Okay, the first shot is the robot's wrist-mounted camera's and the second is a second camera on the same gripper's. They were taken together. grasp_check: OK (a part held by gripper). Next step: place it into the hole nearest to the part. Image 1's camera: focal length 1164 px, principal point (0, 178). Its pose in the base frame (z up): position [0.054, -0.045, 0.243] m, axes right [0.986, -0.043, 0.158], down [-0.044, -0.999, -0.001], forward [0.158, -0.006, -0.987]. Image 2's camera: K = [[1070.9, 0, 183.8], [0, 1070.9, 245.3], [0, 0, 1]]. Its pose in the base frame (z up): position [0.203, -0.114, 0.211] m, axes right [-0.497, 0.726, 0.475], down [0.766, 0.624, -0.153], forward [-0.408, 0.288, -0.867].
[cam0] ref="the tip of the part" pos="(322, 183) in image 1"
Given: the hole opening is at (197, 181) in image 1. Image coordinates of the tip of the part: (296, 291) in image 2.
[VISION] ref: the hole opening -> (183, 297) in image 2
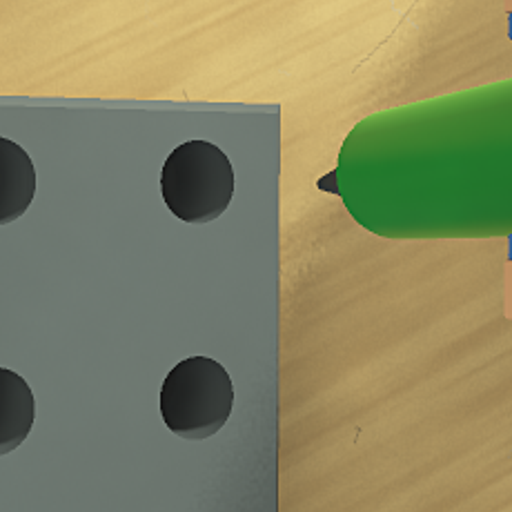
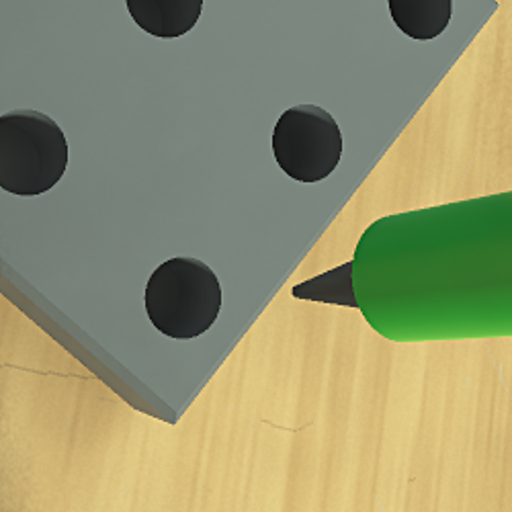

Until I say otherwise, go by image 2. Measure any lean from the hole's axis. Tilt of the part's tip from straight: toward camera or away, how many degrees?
Toward, 9°

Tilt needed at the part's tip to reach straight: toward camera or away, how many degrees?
Away, 9°

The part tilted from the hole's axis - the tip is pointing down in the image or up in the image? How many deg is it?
7 deg down

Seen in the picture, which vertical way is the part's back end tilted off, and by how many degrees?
Up, 7°

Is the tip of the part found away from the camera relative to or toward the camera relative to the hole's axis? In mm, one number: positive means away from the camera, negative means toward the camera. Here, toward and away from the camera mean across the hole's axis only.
+1.7
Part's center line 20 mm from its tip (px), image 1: (384, 175)
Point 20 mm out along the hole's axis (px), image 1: (255, 182)
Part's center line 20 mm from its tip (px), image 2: (382, 280)
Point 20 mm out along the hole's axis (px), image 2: (224, 301)
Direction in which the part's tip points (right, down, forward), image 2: [-0.52, 0.11, 0.85]
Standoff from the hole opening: 43.9 mm
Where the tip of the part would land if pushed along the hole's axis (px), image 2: (192, 285)
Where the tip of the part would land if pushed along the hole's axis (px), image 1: (183, 182)
